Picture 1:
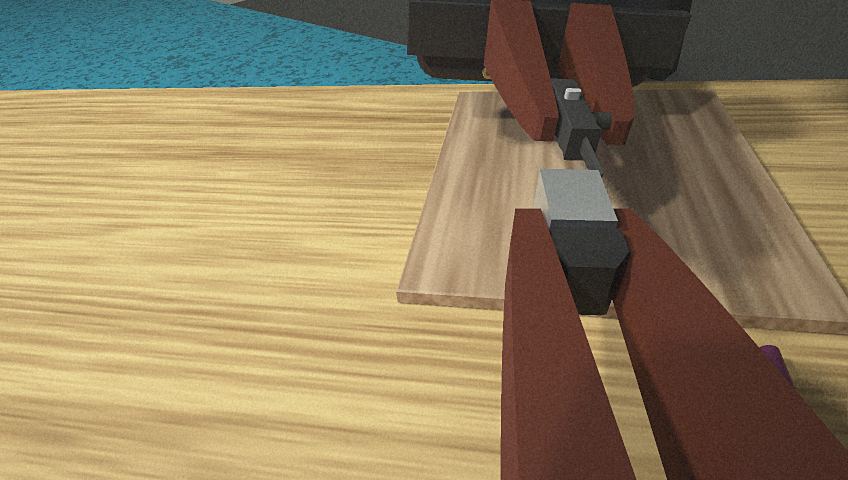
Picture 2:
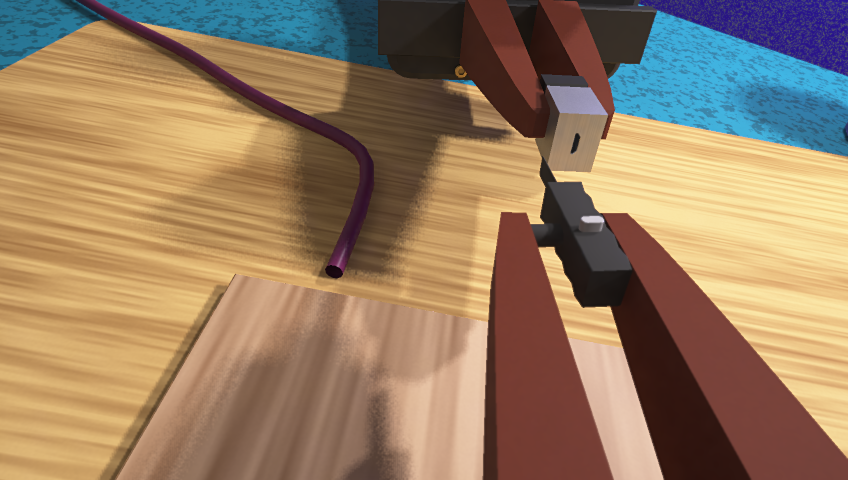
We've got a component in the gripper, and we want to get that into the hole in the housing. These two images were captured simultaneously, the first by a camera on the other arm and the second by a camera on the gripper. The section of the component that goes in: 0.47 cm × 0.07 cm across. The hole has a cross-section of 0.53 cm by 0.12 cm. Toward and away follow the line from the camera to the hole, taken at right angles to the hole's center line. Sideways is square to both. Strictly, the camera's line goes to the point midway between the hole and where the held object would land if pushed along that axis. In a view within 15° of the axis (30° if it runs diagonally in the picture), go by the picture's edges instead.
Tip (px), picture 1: (599, 181)
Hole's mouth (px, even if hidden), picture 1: (561, 201)
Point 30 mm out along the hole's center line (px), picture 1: (542, 125)
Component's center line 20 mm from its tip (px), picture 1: (576, 131)
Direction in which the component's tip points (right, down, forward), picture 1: [0.02, 0.68, -0.73]
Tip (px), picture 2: (542, 165)
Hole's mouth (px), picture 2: (575, 143)
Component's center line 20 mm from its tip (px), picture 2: (569, 218)
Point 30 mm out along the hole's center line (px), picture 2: (615, 224)
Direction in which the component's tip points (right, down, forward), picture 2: [-0.07, -0.61, 0.79]
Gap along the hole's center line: 0.84 cm
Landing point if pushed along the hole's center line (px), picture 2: (535, 146)
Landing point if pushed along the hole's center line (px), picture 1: (608, 206)
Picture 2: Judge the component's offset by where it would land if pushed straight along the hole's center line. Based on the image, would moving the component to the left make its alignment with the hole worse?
Yes
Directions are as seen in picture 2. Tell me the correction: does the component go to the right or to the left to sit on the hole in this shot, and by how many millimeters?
To the right, 8.4 millimeters
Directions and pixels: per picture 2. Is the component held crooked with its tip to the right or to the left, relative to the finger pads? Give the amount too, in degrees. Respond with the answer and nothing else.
3.8° left
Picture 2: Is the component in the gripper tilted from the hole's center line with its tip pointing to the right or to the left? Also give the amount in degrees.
4.1° left
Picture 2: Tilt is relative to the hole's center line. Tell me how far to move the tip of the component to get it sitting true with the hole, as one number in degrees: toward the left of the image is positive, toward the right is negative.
-4.1°
